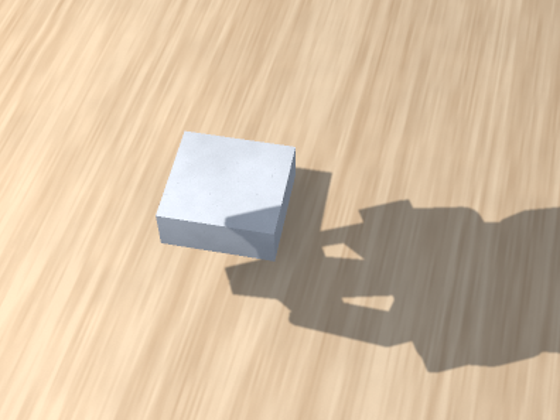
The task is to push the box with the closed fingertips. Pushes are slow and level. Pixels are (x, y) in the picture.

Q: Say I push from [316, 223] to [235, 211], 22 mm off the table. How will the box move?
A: It slides, and turns clockwise by about 25° (seen from above).
